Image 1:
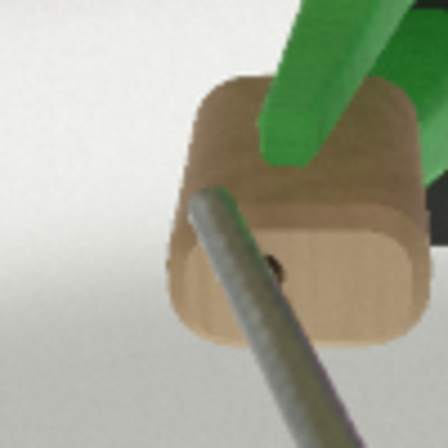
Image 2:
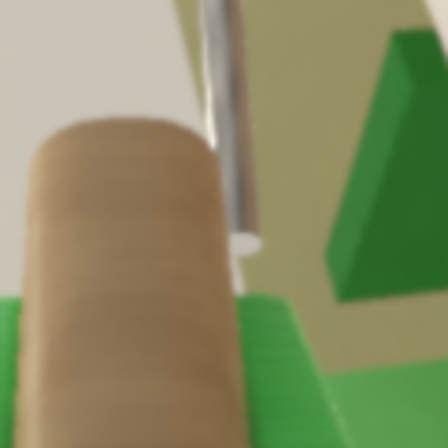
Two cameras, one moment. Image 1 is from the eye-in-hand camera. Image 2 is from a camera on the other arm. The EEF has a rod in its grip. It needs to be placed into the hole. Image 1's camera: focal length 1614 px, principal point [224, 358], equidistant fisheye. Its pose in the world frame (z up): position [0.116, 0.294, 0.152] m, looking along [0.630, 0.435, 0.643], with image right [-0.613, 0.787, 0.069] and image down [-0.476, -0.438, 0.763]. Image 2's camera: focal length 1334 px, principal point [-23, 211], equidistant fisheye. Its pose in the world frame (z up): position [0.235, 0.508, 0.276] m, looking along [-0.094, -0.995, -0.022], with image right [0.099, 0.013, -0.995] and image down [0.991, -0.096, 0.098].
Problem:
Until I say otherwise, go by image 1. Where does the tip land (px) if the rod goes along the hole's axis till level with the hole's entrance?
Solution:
[214, 187]
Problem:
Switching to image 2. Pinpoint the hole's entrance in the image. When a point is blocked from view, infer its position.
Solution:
[138, 247]
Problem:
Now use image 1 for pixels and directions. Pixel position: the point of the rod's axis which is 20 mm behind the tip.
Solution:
[257, 300]
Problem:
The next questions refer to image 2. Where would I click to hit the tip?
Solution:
[237, 244]
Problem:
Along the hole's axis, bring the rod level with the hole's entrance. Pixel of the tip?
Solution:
[241, 277]
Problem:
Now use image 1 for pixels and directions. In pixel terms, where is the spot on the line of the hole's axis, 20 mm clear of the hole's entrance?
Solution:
[250, 375]
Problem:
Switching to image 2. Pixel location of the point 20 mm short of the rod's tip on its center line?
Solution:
[227, 87]
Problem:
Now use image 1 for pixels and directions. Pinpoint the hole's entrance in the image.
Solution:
[260, 275]
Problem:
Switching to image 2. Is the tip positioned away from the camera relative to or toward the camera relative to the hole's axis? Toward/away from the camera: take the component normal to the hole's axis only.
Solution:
away
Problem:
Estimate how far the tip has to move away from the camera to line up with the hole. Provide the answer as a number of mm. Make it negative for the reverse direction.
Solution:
-5.4
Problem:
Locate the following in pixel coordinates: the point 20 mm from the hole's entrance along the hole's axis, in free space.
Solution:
[133, 119]
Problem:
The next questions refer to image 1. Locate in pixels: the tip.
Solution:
[211, 208]
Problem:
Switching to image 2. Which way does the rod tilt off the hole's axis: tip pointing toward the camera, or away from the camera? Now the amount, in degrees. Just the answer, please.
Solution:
away, 16°
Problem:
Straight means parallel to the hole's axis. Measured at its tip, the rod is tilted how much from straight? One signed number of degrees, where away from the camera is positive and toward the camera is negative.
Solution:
+16°
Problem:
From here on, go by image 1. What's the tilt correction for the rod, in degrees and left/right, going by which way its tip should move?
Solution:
16° right
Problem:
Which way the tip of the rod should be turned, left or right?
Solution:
It should be turned to the right.
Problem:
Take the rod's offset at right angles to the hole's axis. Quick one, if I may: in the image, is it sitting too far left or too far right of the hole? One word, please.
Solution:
left
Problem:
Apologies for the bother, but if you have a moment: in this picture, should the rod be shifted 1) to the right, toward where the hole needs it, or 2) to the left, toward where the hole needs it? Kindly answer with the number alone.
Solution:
1
